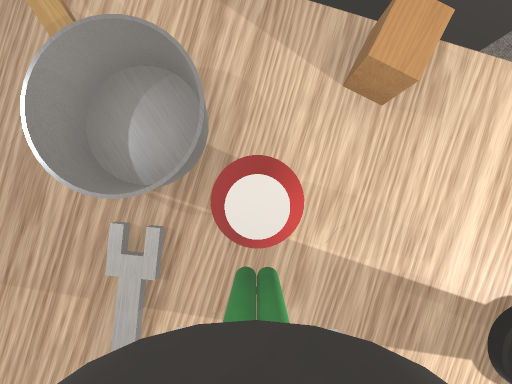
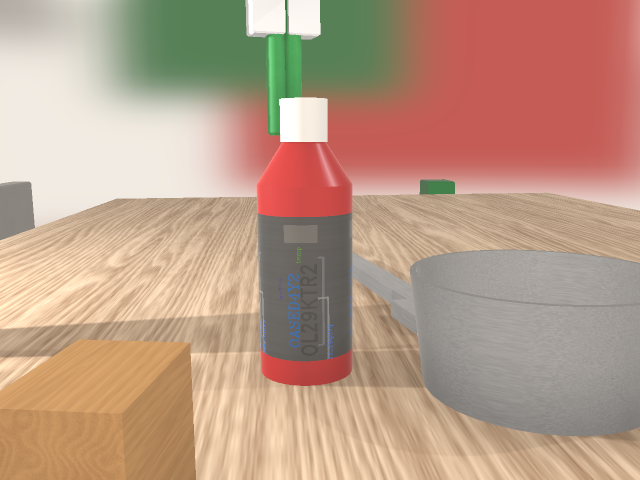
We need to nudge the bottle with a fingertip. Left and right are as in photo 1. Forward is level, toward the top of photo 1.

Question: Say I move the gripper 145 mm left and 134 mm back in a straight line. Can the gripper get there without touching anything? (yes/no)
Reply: yes
